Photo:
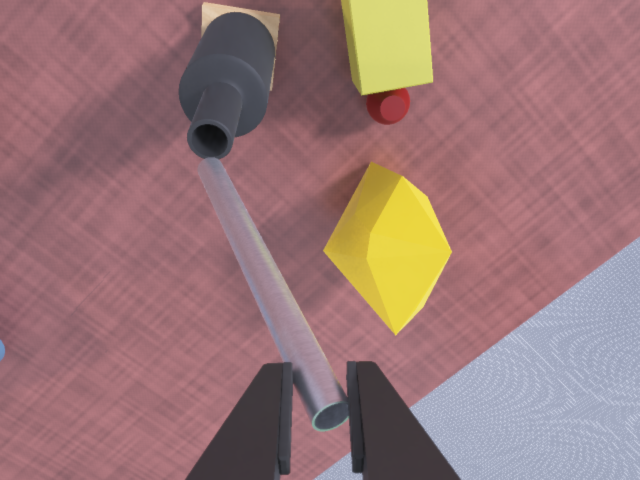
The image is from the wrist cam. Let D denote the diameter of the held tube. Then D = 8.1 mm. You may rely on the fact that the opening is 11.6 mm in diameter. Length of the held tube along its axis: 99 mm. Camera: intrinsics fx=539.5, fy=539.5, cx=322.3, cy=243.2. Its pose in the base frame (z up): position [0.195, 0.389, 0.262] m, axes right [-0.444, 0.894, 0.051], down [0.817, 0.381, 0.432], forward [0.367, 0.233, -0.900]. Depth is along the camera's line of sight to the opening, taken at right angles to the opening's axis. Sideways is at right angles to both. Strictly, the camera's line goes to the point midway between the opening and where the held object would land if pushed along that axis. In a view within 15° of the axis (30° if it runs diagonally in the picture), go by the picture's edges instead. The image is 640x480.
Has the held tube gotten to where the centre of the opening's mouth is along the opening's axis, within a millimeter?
No
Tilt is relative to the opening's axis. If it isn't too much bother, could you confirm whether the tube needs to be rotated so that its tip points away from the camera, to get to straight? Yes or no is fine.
No
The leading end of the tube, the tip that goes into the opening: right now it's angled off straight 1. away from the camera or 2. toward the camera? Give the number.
1
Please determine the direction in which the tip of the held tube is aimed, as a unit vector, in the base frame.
[-0.02, -0.38, -0.92]
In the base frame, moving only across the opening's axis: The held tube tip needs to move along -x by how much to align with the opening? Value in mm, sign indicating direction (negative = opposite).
5.3
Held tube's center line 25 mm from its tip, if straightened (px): (197, 213)
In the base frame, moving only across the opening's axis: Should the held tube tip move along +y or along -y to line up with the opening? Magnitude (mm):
3.2 mm -y
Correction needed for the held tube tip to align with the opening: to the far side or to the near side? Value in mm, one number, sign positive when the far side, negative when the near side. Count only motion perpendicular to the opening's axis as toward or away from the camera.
-5.7
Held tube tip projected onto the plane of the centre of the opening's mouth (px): (213, 158)
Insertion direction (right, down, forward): [-0.02, -0.61, 0.79]
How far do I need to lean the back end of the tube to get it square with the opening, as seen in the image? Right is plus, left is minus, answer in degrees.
-19.5°
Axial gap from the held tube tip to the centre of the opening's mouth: 7.0 mm
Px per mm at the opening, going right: 3.2
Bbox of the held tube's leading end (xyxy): [197, 157, 222, 180]
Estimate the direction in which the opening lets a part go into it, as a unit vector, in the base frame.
[-0.20, -0.07, -0.98]
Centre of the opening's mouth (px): (209, 140)
